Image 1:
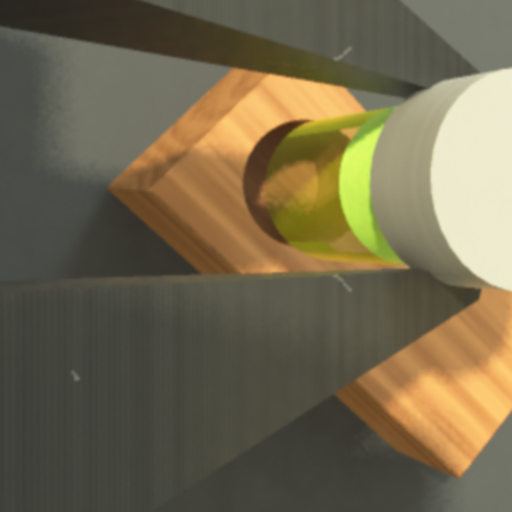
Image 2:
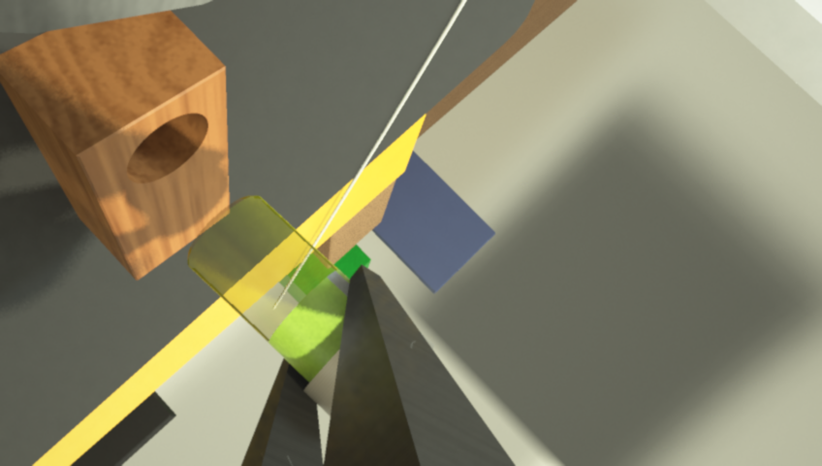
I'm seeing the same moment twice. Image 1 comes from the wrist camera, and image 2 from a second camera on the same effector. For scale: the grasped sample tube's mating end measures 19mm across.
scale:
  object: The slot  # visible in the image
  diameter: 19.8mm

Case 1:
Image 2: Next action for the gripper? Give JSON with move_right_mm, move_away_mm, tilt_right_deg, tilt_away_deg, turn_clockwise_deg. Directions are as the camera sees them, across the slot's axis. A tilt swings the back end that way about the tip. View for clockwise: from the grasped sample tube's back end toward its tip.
{"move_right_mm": 3.1, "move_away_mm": 4.4, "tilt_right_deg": -3, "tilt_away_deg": -1, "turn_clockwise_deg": 0}
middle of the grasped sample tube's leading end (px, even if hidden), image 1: (331, 189)
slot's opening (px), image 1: (307, 184)
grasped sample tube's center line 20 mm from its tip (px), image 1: (405, 186)
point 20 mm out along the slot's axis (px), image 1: (364, 186)
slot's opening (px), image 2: (169, 149)
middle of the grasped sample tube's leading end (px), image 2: (222, 228)
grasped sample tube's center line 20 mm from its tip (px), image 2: (296, 298)
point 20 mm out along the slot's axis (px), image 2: (234, 217)
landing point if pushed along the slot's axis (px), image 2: (150, 151)
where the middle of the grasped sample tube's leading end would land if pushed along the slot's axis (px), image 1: (272, 187)

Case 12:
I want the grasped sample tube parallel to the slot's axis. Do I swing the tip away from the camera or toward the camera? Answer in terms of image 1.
away
